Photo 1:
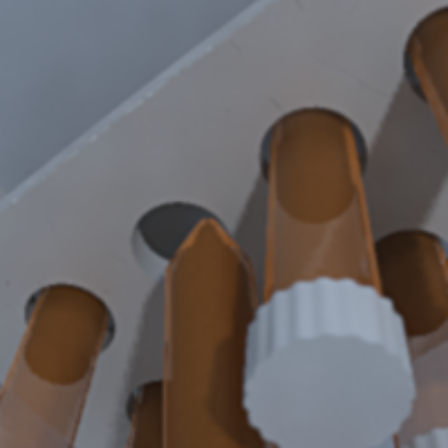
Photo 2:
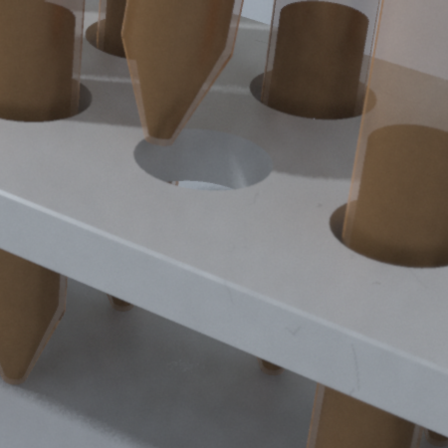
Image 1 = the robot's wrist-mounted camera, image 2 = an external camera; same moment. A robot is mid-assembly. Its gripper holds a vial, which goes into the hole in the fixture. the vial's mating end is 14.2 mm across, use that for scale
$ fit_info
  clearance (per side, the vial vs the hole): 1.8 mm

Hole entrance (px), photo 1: [181, 246]
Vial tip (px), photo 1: [207, 226]
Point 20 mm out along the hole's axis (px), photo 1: [167, 315]
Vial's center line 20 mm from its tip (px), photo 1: [211, 308]
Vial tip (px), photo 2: [158, 141]
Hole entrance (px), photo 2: [203, 158]
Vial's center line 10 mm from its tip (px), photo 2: [173, 65]
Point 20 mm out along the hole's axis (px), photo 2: [220, 7]
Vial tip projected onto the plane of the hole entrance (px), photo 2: [158, 144]
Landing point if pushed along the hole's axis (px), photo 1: [208, 225]

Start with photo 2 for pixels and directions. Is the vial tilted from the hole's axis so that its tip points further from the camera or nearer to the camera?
Nearer

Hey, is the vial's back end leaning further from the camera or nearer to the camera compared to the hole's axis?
Further

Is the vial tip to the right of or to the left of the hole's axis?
Left

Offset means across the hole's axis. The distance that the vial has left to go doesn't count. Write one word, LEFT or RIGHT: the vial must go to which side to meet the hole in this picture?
RIGHT

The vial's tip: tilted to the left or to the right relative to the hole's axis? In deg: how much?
Left, 5°

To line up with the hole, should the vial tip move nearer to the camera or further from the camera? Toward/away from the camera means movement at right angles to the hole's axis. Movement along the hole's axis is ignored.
Nearer

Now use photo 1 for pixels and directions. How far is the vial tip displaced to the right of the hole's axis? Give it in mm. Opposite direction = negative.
+3.8

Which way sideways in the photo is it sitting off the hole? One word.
right
